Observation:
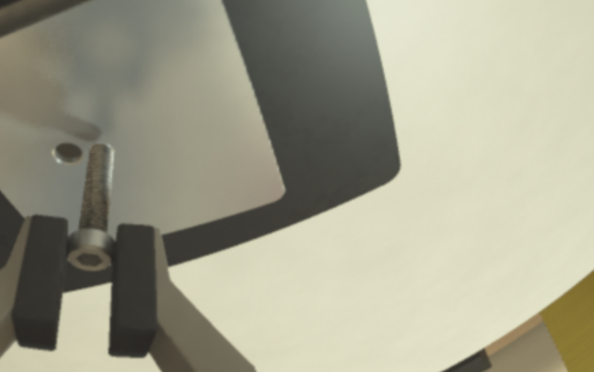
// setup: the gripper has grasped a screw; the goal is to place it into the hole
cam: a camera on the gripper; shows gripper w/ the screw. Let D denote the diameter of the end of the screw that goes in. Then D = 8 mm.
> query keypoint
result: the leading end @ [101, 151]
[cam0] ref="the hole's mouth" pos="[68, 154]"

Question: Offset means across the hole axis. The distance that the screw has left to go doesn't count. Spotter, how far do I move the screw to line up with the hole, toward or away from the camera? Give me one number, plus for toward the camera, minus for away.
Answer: -9 mm
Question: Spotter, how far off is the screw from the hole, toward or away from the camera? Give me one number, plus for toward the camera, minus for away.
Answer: +9 mm
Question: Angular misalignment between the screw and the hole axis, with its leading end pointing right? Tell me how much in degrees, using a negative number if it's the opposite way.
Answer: 1
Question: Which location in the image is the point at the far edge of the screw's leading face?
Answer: [100, 159]
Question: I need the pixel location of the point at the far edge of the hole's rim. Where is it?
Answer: [67, 163]
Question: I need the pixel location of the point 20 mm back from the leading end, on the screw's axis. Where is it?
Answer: [96, 199]
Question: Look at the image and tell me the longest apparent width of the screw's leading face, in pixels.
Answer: 24
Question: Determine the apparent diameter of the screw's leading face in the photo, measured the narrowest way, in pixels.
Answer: 17
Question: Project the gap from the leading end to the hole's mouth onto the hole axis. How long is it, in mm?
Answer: 6 mm
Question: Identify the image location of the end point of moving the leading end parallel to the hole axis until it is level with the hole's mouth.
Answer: [102, 138]
